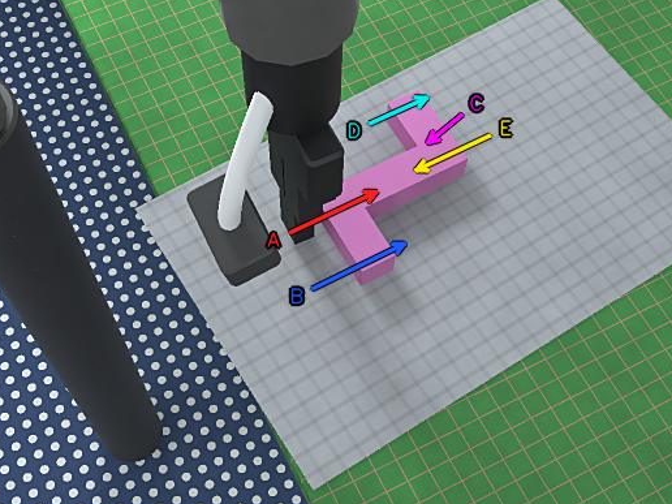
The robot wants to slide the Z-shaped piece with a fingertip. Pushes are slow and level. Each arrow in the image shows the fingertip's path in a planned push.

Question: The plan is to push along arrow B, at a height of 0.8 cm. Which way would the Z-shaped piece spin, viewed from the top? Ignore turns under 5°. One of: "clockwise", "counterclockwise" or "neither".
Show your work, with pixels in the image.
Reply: The push goes from (312, 288) to (404, 243).
In the image, it goes mostly right.
The center of mass is at (390, 184).
The push's line passes below the center of mass.
Pushing right, below the center of mass, turns it counterclockwise.
Answer: counterclockwise
